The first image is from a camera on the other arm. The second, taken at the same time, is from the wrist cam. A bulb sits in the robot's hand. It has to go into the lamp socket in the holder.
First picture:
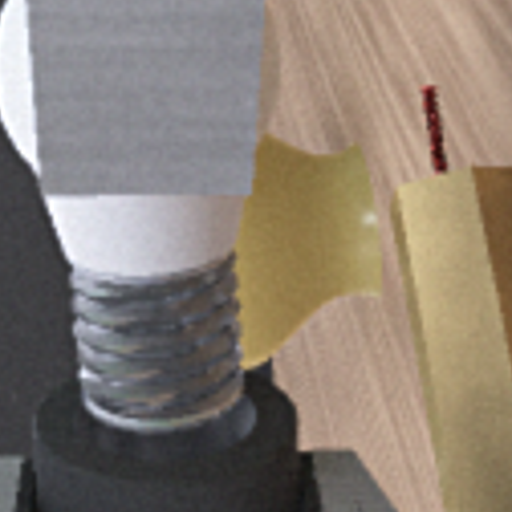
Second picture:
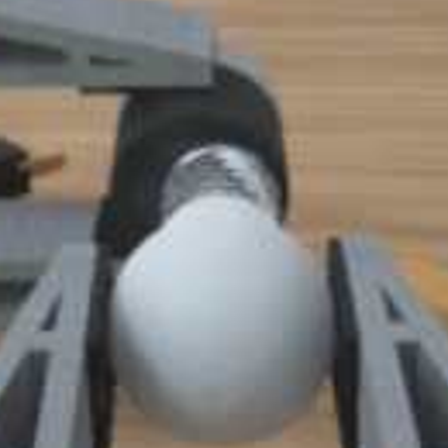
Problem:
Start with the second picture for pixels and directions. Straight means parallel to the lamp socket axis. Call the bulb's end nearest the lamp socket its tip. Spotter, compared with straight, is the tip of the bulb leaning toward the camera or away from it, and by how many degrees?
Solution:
Away from the camera, 3°
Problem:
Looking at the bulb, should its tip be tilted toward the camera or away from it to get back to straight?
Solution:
toward
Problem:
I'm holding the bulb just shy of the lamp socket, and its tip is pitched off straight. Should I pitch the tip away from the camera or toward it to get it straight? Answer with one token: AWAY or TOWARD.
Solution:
TOWARD
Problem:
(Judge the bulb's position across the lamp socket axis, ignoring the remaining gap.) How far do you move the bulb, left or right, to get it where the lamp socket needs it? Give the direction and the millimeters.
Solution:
3.2 mm left
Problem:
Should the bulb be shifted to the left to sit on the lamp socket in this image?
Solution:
Yes
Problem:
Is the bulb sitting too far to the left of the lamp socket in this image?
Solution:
No
